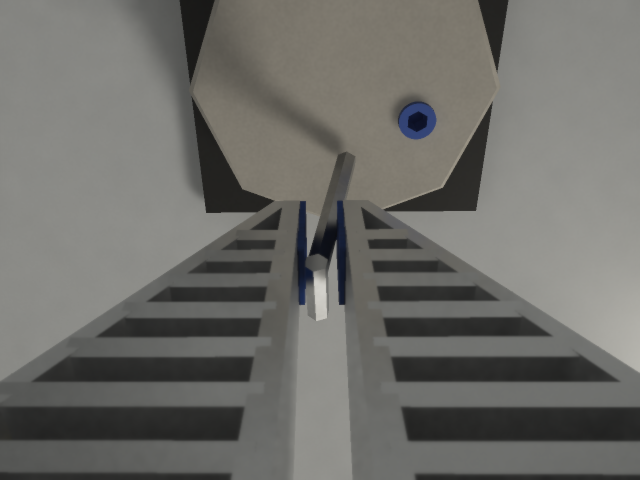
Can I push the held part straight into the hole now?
Not yet. Tilt the held part's rear end 15 degrees right and 10 degrees towards the camera, pivoting on its tip. Shift the held part 16.3 mm right and 3.6 mm towards the camera. Then guide it straight in.
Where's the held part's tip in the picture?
[346, 158]
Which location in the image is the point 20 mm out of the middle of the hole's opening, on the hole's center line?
[433, 159]
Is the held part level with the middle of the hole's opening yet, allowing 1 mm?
Yes
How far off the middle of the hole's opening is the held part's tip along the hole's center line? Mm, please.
0.7 mm
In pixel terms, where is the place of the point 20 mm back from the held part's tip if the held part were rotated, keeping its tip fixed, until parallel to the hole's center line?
[351, 201]
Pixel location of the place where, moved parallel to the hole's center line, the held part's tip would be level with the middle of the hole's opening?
[346, 157]
